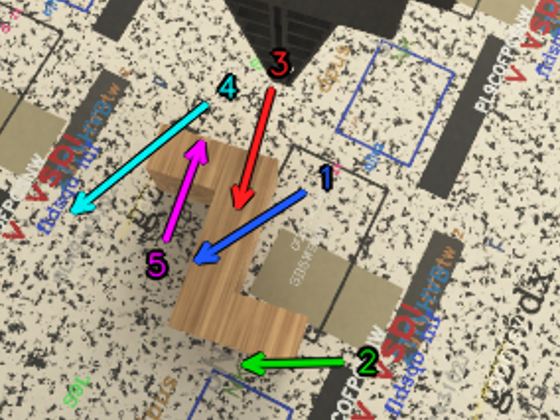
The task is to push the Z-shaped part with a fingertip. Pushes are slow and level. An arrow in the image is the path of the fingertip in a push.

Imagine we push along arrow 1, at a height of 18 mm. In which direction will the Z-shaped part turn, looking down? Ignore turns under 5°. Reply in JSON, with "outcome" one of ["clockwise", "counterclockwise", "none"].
{"outcome": "counterclockwise"}
